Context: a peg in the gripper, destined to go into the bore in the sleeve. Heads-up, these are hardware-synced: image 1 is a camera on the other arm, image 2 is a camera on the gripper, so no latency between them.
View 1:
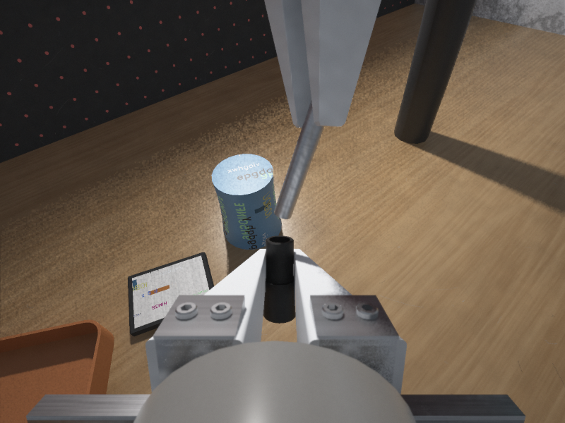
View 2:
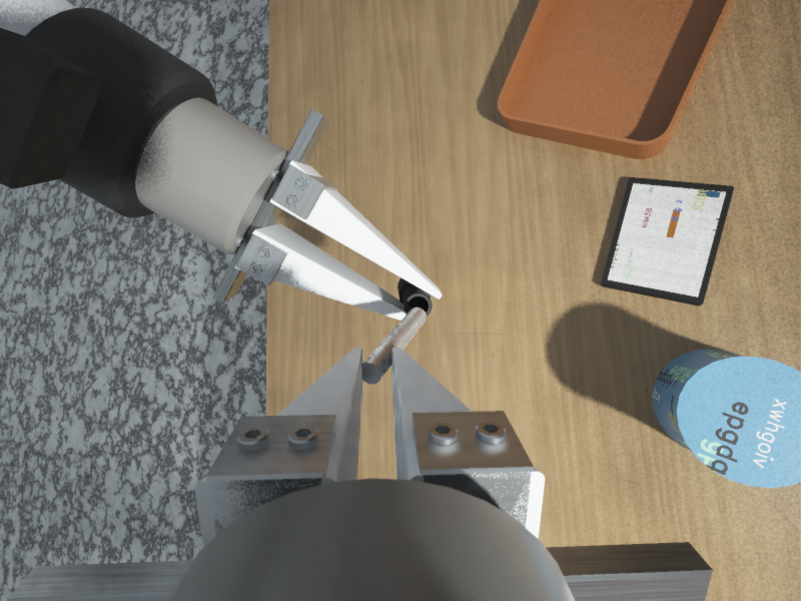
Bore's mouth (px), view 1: (279, 239)
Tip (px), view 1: (282, 214)
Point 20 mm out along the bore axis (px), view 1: (279, 197)
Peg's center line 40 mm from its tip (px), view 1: (311, 130)
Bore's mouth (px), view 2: (418, 306)
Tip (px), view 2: (417, 315)
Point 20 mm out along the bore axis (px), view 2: (422, 319)
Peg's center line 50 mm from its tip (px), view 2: (371, 371)
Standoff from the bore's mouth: 12.4 mm
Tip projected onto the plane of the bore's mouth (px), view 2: (415, 307)
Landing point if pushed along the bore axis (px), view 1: (282, 239)
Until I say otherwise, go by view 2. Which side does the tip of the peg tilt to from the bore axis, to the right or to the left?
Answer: Right
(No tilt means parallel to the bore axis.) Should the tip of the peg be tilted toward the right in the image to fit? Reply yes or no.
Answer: no
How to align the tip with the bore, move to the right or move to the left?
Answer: Right
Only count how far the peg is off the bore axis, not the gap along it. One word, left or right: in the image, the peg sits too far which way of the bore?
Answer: left
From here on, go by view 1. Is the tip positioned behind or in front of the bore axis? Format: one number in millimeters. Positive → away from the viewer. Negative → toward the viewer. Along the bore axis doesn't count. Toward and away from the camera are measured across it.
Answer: -0.8
